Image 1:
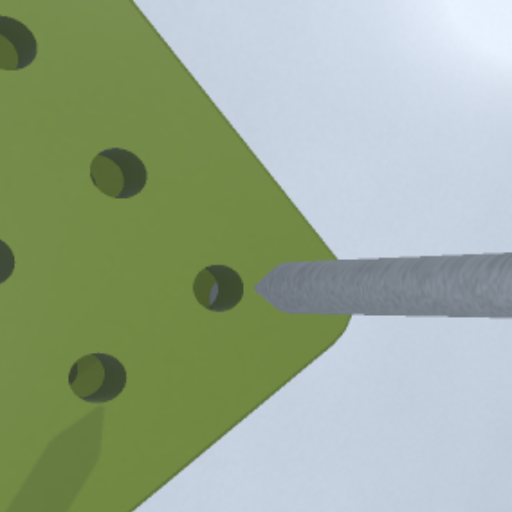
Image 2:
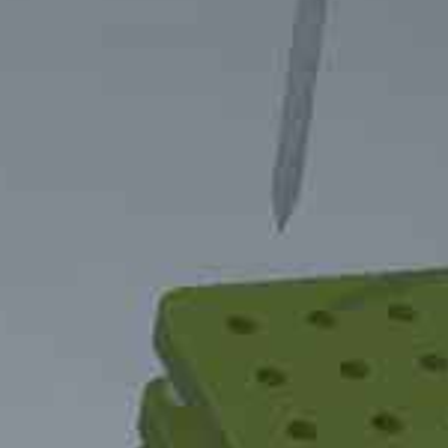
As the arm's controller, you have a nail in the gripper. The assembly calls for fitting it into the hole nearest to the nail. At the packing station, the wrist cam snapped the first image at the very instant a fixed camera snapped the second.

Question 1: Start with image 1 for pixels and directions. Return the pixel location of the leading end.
[257, 288]
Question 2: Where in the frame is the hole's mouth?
[218, 288]
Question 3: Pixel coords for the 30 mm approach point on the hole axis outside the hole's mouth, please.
[374, 286]
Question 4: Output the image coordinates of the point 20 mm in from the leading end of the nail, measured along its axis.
[394, 286]
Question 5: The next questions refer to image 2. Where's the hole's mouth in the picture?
[241, 325]
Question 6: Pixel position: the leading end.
[280, 230]
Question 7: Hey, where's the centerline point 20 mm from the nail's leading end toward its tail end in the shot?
[299, 94]
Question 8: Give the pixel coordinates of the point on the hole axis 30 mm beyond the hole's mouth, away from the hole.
[279, 133]
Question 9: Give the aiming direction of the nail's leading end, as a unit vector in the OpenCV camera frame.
[-0.06, 0.77, 0.63]
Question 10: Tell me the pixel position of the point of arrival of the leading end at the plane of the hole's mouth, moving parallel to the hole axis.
[259, 330]
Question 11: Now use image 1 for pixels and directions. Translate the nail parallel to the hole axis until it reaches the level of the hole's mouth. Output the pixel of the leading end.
[185, 288]
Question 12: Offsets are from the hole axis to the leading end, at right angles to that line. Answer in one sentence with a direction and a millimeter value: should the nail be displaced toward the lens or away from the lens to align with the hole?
It should be displaced 2.6 mm away from the lens.
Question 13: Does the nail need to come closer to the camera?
No.
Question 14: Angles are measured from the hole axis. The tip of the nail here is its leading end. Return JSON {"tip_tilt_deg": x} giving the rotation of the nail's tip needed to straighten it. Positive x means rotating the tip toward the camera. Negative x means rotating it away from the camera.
{"tip_tilt_deg": -3}
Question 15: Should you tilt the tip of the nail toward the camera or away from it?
away
